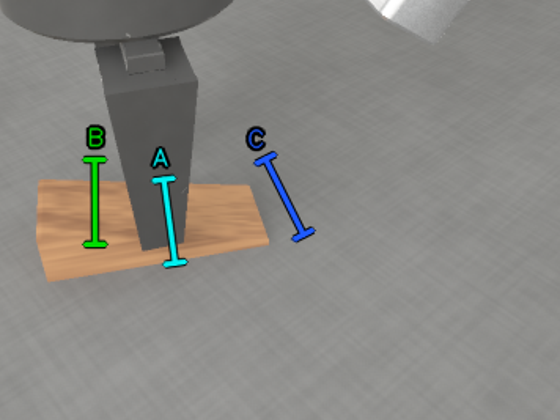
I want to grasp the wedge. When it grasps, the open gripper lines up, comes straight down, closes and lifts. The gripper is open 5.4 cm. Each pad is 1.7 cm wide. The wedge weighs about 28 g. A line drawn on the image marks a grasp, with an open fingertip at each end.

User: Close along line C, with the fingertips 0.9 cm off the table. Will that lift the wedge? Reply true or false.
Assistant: false
